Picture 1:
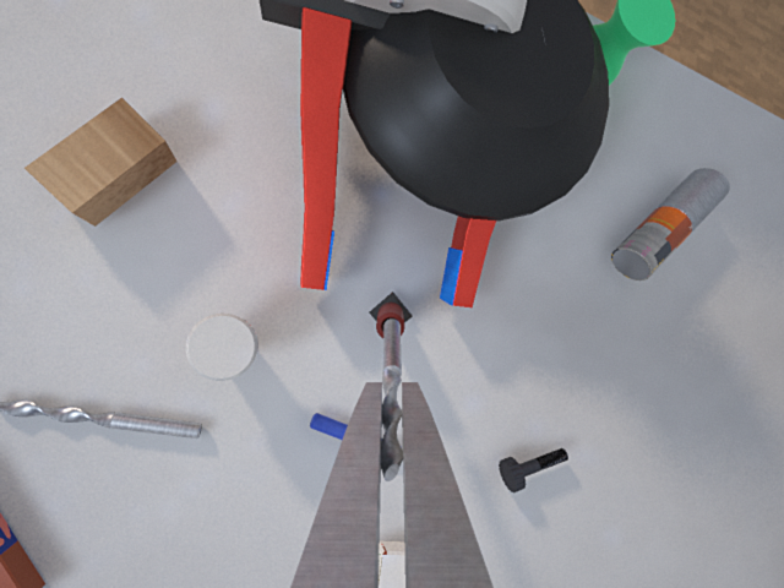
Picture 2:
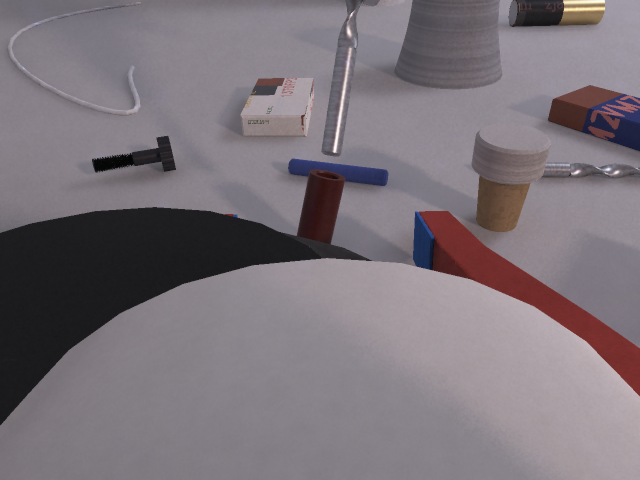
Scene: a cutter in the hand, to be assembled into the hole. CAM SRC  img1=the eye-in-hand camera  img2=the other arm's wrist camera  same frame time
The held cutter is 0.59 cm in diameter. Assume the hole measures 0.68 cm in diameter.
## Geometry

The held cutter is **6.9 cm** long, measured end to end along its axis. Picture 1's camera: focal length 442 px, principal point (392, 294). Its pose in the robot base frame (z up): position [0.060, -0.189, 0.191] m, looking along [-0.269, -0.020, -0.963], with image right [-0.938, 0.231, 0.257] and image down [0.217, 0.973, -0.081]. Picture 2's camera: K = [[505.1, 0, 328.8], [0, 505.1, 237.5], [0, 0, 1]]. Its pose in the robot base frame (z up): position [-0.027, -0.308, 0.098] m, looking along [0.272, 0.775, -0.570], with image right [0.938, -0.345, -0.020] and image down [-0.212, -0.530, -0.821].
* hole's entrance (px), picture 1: (390, 326)
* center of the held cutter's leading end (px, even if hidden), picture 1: (392, 325)
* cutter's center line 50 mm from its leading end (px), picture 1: (391, 416)
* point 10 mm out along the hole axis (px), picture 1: (390, 332)
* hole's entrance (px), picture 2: (327, 174)
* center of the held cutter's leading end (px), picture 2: (330, 155)
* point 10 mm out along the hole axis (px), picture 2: (334, 142)
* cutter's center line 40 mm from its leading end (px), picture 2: (351, 17)
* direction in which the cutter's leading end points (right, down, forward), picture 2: [-0.15, 0.99, 0.06]
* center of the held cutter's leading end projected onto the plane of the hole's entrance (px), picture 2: (326, 176)
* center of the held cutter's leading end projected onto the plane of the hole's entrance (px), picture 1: (392, 321)

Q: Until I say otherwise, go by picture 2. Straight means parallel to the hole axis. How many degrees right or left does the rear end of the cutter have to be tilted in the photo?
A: 3° right.

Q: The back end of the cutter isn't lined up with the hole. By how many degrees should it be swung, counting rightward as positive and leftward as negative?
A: +3°

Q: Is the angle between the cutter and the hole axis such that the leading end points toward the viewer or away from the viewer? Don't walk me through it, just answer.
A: toward

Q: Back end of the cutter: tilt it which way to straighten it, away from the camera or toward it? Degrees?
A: Toward the camera, 17°

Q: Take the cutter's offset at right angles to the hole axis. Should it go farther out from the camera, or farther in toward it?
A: Farther out from the camera, 2.0 mm.

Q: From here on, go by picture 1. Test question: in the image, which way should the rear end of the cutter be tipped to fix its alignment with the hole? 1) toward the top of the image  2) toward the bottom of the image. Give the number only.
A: 1

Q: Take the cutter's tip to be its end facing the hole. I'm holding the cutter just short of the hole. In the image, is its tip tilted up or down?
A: Up
